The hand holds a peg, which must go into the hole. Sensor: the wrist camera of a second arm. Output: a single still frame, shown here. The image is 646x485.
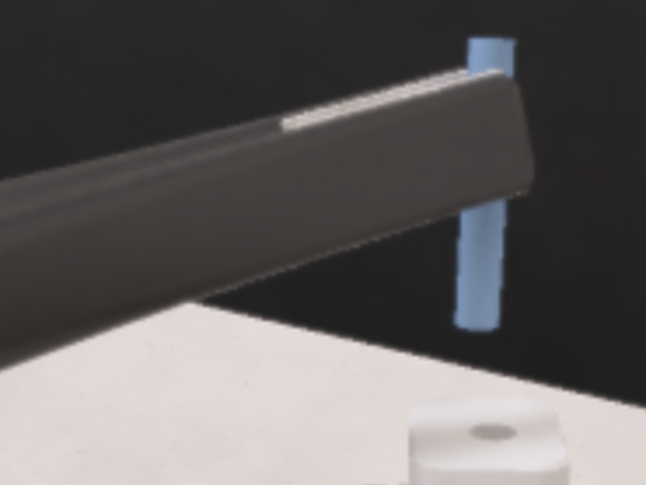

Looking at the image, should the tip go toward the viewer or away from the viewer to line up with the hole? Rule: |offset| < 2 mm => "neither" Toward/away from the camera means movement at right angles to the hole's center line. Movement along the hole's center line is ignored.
toward
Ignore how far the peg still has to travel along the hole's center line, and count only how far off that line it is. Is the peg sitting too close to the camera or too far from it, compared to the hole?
Too far
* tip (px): (477, 324)
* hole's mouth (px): (493, 432)
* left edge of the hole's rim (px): (469, 431)
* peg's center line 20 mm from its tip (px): (484, 182)
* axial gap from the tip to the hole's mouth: 13.3 mm
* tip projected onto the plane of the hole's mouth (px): (474, 413)
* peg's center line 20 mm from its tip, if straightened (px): (481, 183)
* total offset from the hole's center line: 7.8 mm
